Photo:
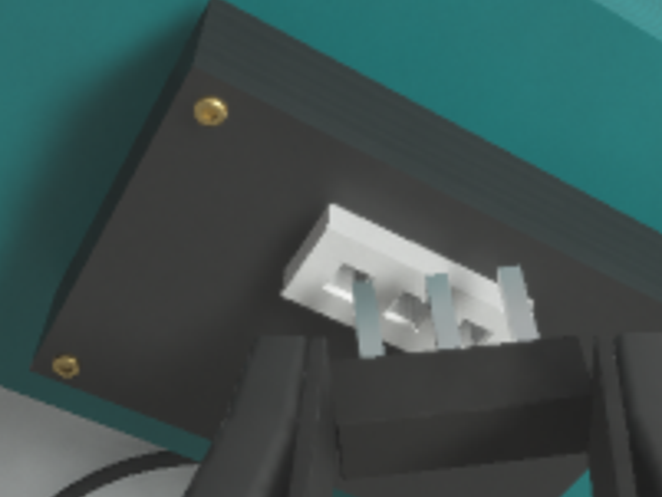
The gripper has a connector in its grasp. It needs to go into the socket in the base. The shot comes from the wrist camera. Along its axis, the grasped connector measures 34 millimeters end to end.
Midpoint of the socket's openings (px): [409, 310]
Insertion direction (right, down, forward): [-0.02, -0.67, 0.75]
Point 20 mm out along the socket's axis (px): [409, 390]
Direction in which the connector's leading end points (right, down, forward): [-0.14, -0.71, 0.69]
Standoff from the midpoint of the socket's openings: 5.0 mm
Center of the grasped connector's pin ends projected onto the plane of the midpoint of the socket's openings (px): [435, 263]
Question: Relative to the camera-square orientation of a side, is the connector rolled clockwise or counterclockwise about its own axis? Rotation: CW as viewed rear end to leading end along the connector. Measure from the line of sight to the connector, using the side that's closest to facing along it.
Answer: Clockwise
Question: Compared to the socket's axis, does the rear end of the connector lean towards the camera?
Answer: No
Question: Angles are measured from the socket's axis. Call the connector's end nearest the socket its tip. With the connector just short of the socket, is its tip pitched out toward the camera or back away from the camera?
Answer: Out toward the camera
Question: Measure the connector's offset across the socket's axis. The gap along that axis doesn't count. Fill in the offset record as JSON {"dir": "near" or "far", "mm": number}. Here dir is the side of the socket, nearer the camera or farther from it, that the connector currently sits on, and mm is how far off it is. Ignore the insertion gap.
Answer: {"dir": "near", "mm": 10.3}
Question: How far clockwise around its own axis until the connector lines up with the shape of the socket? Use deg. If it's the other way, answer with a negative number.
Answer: 33
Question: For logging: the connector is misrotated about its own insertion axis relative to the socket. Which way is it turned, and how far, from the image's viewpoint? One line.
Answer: counterclockwise 33 degrees
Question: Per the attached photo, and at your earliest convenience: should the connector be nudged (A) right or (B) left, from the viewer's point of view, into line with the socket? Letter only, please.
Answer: B
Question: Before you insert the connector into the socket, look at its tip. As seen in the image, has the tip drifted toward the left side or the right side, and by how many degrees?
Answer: The left side, 7 degrees
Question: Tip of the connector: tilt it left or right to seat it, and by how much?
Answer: Right by 7°
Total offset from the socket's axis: 11.2 mm
